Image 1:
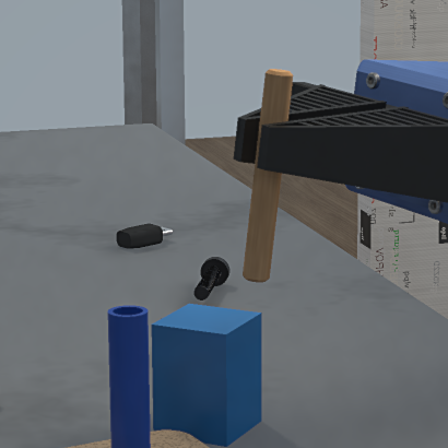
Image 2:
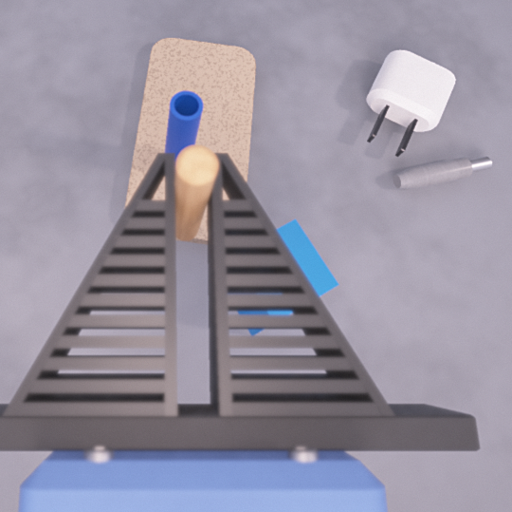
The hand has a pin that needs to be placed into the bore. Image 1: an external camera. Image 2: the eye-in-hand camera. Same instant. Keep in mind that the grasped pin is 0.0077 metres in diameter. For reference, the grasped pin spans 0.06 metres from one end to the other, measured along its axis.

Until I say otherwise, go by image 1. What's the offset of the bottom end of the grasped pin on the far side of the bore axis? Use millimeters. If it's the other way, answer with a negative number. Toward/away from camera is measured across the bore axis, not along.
+22.6
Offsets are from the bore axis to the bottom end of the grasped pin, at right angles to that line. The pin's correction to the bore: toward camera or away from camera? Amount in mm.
Toward camera, 22.6 mm.
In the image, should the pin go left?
Yes
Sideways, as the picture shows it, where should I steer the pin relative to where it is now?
Further left
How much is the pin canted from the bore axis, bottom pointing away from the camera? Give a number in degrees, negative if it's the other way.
-1
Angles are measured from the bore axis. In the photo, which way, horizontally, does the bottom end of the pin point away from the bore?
Left
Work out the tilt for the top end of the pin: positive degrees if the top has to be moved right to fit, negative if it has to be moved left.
-7°
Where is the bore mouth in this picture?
[127, 310]
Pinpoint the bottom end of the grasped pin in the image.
[255, 279]
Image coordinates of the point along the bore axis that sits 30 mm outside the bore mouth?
[125, 202]
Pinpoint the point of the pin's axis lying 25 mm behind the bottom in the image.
[265, 193]
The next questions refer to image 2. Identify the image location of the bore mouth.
[186, 105]
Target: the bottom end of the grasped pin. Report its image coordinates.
[185, 228]
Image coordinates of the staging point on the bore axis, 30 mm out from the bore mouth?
[196, 48]
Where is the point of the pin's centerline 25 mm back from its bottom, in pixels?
[189, 207]
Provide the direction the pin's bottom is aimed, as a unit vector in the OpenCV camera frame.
[0.00, 0.29, 0.96]
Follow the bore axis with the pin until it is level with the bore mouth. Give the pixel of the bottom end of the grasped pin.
[184, 230]
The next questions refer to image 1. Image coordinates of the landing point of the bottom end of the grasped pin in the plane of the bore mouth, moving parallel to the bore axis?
[255, 287]
